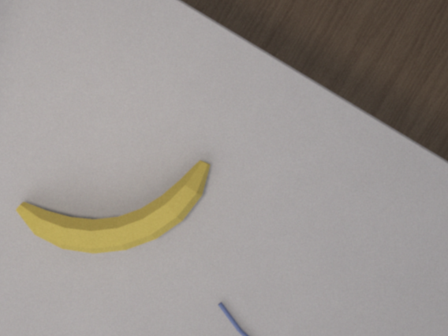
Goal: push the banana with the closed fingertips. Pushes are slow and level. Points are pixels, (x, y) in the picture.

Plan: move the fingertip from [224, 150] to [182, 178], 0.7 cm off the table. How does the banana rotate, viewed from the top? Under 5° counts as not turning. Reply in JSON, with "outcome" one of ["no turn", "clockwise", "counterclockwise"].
{"outcome": "no turn"}
